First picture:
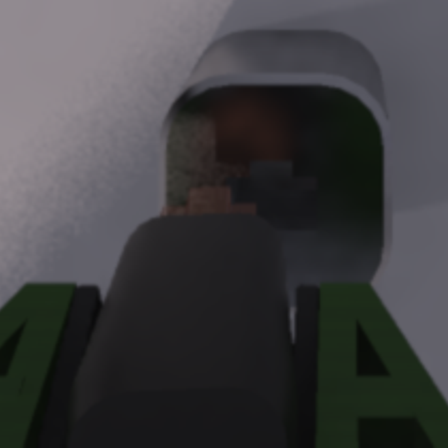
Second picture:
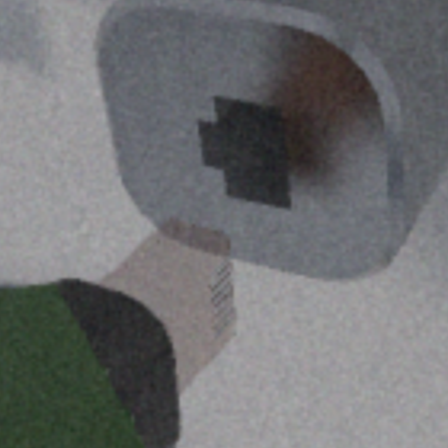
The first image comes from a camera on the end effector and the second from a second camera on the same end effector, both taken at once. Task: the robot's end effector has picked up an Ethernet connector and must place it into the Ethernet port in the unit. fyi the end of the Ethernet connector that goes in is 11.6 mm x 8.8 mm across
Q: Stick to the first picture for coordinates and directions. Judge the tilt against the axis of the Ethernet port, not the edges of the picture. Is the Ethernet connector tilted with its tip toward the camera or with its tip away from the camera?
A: It's tilted 5° with its tip away from the camera.
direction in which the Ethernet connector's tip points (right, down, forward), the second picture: [0.61, -0.57, 0.55]
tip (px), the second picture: (204, 275)
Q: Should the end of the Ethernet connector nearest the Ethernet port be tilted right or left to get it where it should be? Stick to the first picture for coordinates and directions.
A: right
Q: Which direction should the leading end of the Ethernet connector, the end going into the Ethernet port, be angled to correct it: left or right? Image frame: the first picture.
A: right
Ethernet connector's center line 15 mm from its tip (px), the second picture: (116, 363)
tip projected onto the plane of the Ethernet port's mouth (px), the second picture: (253, 208)
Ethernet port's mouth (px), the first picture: (271, 203)
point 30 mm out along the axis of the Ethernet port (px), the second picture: (101, 351)
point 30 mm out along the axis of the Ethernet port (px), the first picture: (251, 311)
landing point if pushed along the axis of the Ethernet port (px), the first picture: (220, 198)
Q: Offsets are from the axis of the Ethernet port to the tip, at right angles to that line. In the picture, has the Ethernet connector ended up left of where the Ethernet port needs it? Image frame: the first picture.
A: Yes
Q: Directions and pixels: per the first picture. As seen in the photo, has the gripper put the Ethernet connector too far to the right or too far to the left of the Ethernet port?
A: It has put it too far to the left.
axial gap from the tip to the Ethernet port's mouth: 11.0 mm
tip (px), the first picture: (209, 231)
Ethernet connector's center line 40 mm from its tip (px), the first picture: (189, 386)
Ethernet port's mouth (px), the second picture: (253, 153)
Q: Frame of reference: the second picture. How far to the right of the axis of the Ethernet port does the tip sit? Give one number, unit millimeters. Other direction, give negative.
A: 3.3
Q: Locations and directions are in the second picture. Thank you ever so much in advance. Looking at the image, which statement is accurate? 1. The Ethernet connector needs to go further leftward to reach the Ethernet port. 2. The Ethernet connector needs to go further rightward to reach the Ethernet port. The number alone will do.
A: 1
